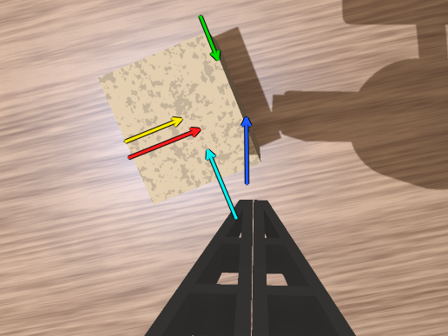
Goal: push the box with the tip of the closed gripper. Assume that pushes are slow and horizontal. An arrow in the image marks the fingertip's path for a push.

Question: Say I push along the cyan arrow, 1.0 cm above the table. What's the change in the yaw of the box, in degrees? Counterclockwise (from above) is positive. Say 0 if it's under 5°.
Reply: 0
